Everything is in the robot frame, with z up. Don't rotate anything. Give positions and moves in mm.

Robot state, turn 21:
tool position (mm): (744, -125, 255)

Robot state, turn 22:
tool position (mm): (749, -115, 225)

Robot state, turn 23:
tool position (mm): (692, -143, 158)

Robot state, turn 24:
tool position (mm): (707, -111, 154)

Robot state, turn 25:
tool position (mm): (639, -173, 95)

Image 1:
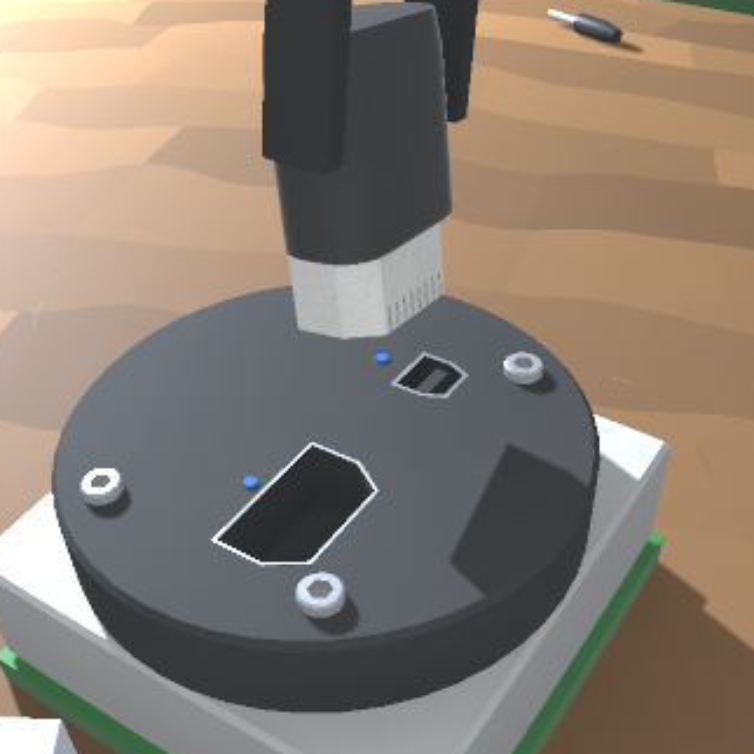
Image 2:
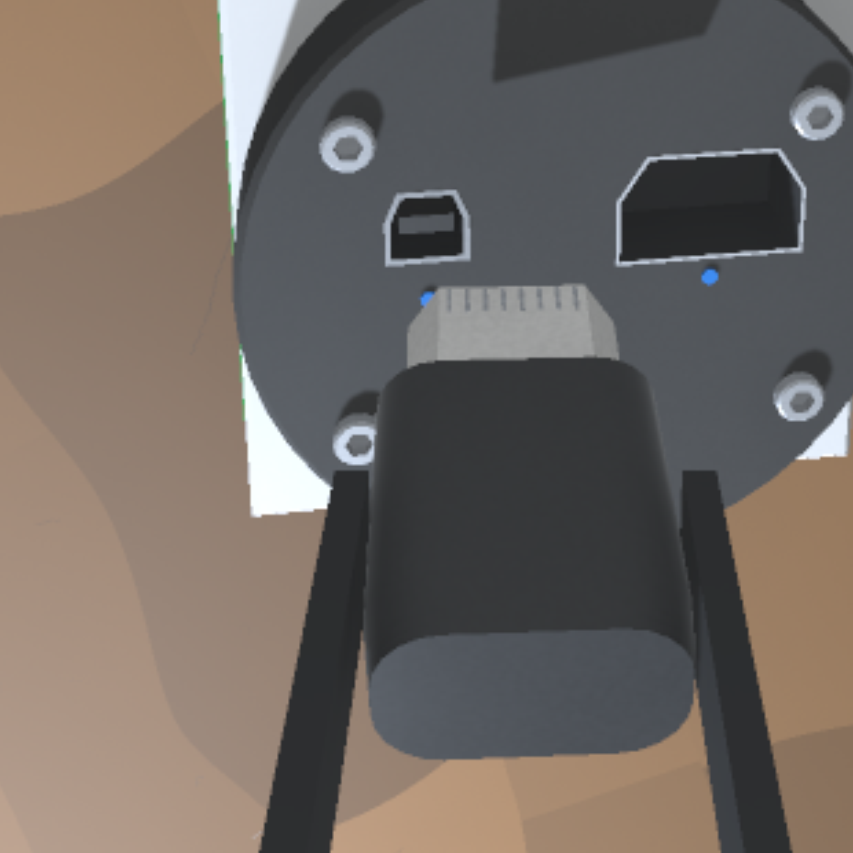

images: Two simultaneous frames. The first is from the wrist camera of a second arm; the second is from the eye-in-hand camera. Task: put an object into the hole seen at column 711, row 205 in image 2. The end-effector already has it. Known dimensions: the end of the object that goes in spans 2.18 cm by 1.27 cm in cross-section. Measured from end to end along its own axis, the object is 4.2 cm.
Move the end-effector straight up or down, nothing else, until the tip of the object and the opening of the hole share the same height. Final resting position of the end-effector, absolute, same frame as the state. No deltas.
(639, -173, 79)
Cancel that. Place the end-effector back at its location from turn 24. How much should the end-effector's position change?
(68, 62, 59)
